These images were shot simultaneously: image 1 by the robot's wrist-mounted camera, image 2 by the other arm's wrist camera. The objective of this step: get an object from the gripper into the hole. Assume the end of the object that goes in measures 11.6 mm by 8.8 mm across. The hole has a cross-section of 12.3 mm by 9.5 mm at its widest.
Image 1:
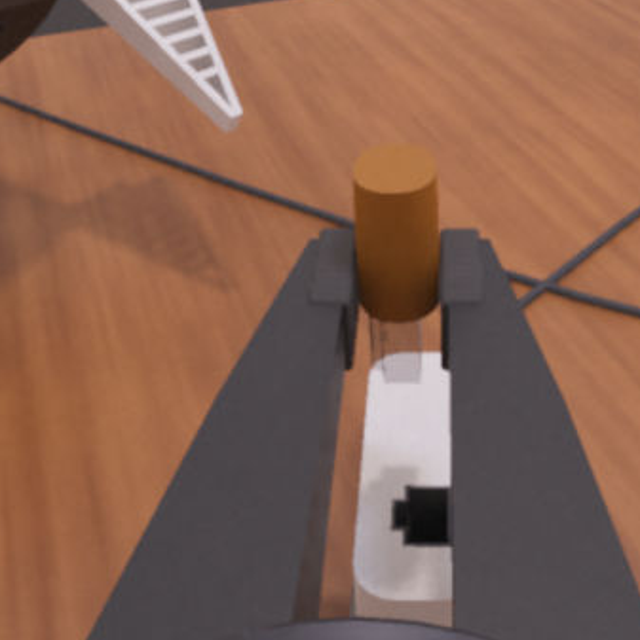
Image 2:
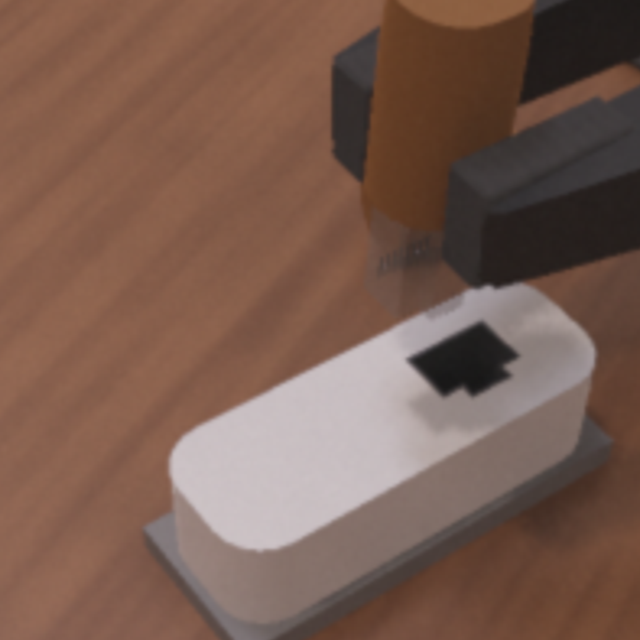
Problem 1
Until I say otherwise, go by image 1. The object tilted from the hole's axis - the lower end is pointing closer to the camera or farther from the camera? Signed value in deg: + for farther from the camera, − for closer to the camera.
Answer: 3
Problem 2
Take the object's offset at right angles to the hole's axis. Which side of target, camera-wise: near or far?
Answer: Far.
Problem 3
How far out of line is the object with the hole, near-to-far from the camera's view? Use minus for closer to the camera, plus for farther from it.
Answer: +13 mm
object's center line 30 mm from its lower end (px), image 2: x=448, y=79
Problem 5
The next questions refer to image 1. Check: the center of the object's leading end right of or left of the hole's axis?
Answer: left
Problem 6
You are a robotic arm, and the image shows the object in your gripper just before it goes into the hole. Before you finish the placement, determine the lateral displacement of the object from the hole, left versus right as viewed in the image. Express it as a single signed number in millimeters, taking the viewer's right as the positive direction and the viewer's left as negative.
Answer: -4 mm
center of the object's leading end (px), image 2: x=418, y=287
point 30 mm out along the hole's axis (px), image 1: x=426, y=383
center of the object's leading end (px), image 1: x=403, y=360
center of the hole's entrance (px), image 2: x=463, y=358
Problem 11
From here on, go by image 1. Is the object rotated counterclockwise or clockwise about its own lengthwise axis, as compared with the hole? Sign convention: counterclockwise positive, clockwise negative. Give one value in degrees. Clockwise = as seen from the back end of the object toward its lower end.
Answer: 0
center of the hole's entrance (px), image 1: x=427, y=515
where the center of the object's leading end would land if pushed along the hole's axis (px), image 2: x=407, y=417
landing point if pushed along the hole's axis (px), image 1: x=405, y=460
